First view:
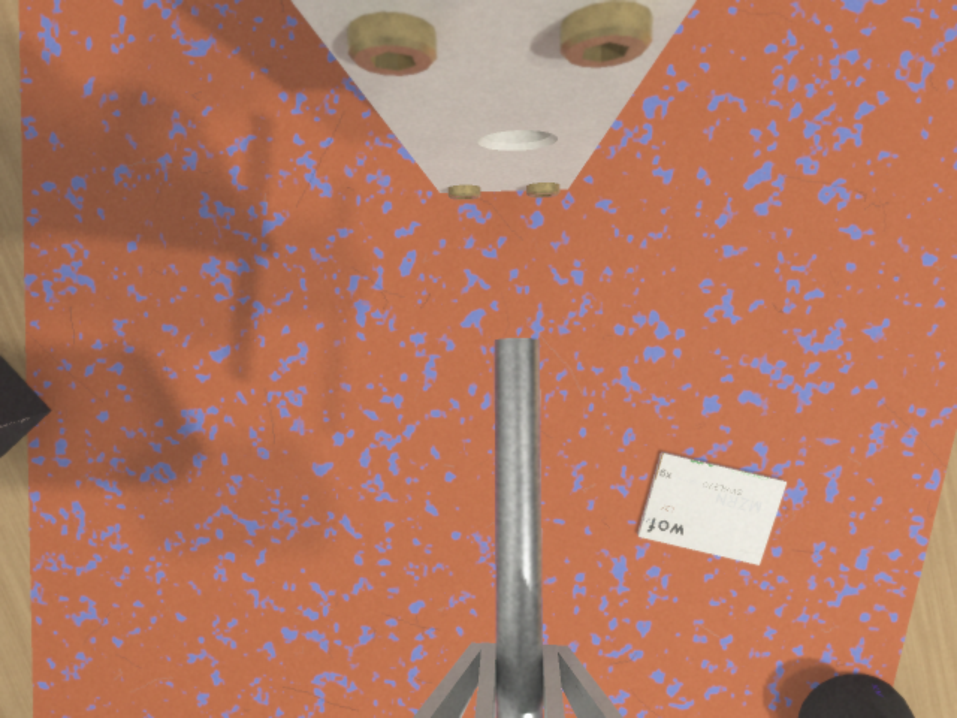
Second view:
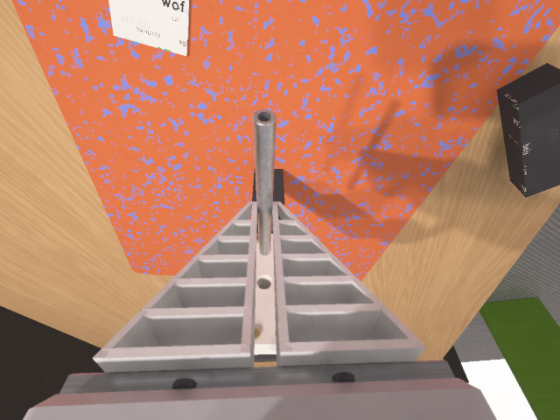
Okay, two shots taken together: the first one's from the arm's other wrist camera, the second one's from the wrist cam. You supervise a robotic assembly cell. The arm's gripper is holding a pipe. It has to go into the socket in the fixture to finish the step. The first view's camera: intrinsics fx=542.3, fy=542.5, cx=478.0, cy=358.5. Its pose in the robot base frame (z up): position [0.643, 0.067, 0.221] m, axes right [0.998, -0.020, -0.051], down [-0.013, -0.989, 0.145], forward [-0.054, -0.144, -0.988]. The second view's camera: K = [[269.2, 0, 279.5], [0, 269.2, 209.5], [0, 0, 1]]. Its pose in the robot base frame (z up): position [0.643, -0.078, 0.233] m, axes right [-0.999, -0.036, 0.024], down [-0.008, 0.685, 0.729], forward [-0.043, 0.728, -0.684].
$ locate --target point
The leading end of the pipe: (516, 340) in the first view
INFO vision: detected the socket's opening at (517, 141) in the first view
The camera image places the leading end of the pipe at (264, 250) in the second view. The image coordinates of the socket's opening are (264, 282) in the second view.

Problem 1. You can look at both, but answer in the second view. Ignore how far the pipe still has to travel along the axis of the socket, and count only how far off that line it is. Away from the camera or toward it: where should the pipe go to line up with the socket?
Toward it
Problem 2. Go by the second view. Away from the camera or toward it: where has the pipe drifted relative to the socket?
Away from it
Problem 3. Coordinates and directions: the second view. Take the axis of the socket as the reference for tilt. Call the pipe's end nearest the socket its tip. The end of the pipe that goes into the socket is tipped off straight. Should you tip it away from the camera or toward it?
toward
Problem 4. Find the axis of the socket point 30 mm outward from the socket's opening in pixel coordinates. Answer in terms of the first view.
(519, 364)
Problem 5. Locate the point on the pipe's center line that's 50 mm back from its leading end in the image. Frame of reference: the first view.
(519, 682)
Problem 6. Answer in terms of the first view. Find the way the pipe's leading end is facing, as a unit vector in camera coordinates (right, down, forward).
[0.00, -1.00, 0.07]
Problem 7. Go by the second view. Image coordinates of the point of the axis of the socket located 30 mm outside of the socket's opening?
(264, 256)
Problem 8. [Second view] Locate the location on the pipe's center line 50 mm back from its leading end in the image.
(264, 207)
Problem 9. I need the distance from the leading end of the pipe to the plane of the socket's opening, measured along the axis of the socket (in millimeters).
27 mm
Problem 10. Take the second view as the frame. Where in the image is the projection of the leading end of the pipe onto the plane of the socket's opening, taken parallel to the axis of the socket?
(265, 273)
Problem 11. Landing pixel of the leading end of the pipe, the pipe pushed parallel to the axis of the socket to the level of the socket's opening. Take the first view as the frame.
(514, 152)
